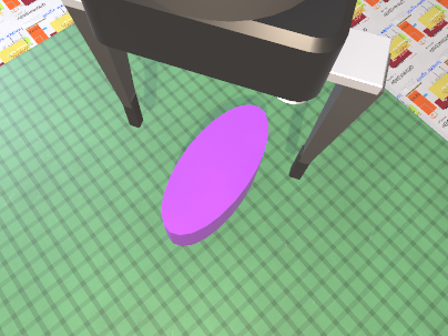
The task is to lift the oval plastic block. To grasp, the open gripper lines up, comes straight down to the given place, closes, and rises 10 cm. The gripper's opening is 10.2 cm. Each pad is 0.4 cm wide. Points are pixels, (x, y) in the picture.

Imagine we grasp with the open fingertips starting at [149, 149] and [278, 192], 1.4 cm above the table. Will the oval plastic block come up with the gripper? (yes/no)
yes
